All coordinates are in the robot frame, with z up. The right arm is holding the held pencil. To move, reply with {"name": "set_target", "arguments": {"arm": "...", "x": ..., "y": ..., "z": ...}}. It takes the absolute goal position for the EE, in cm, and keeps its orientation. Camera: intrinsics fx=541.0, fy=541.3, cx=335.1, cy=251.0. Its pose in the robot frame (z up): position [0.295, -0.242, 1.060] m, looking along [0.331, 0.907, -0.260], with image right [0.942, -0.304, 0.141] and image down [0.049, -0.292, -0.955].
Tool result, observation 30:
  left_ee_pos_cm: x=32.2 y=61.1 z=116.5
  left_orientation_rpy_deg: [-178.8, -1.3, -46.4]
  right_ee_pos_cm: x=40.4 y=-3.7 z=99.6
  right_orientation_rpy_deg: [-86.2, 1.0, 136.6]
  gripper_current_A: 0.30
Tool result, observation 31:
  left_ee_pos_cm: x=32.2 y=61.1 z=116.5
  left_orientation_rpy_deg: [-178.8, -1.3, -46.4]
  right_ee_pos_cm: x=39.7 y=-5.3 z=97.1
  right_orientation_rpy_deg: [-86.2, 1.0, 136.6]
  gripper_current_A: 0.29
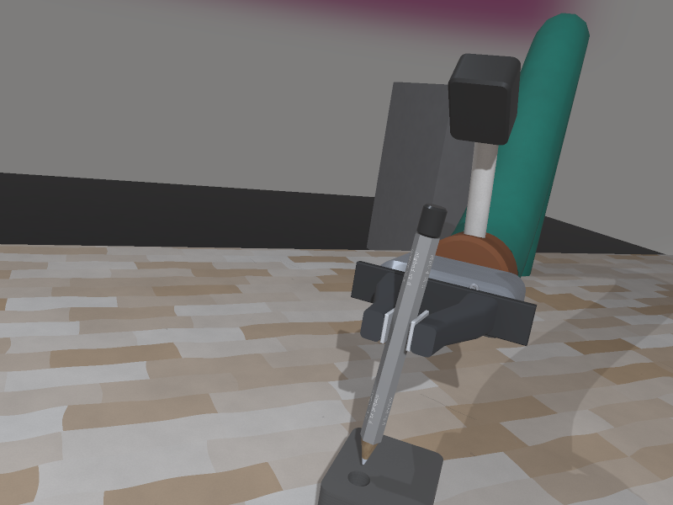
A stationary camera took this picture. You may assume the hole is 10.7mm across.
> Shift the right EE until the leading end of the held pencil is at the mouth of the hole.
{"name": "set_target", "arguments": {"arm": "right", "x": 39.5, "y": -5.5, "z": 96.5}}
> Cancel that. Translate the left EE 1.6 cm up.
{"name": "set_target", "arguments": {"arm": "left", "x": 32.2, "y": 61.1, "z": 118.1}}
